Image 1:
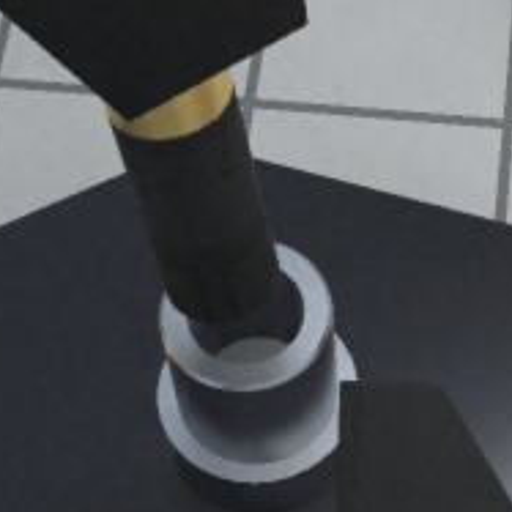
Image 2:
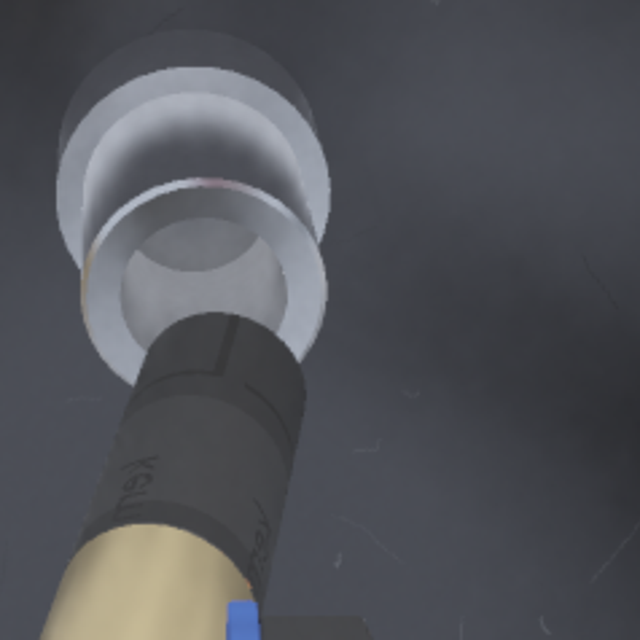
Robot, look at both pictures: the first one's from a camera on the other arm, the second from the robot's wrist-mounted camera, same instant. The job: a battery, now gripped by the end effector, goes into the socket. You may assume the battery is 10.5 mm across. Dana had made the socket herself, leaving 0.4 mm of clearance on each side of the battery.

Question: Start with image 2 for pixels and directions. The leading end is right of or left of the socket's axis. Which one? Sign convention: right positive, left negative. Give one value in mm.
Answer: 0.6
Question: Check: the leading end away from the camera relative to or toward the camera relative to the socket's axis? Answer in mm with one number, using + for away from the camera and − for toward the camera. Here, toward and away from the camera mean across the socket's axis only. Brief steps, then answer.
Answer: Image 2: leading end at (223, 385), socket at (203, 296)
Image 1: leading end at (223, 279), socket at (245, 311)
Let g be the gap along the axis, d the offset away from image 2's camera, and s the offset to the right in image 2
s ≈ 0.6 mm
In image 2 it looks 5.6 mm out along the axis: 0.43 g + 0.9 d = 5.6
In image 1 it looks 3.1 mm out along the axis: 0.48 g - 0.35 d - 0.8 s = 3.1
Solving: g = 8.9 mm, d = 2.0 mm
So: 2.0
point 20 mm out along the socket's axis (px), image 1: (228, 200)
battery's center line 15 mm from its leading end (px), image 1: (191, 168)
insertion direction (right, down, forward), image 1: [-0.02, 0.49, 0.87]
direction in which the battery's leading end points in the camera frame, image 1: [0.09, 0.63, 0.77]
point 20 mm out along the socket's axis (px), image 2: (220, 448)
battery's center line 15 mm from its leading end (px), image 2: (185, 516)
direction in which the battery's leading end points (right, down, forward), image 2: [0.20, -0.24, 0.95]
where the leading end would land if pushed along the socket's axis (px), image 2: (215, 321)
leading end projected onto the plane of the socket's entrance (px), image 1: (231, 326)
